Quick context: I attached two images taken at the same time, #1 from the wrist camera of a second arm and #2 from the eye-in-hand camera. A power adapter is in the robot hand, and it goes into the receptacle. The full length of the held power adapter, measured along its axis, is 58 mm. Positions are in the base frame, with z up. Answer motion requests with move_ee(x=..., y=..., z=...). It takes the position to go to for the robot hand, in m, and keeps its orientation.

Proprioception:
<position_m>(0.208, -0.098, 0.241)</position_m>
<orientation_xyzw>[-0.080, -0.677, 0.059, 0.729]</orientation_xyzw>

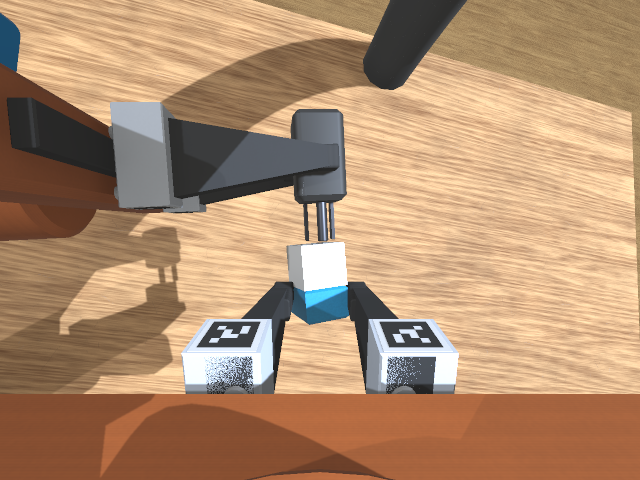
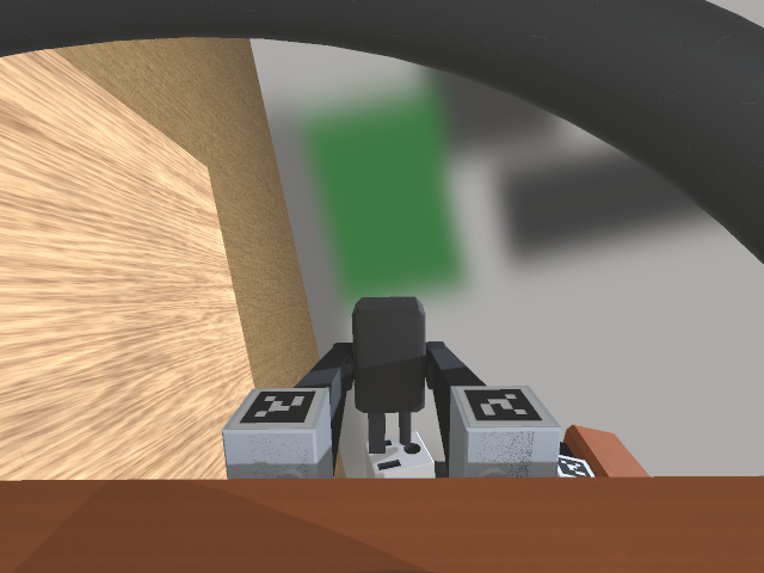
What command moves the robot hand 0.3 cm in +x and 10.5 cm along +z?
move_ee(x=0.211, y=-0.098, z=0.346)
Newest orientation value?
[-0.080, -0.677, 0.059, 0.729]
